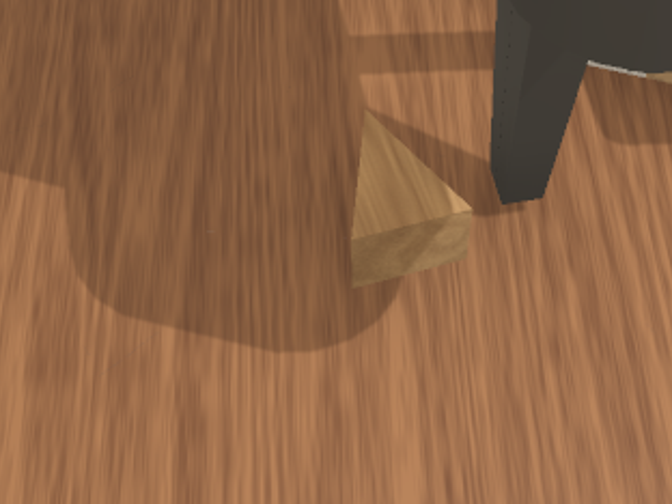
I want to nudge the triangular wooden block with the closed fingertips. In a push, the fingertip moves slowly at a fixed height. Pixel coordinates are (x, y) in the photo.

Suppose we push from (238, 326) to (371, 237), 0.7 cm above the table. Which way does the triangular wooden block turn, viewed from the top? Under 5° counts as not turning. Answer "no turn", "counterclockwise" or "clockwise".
counterclockwise
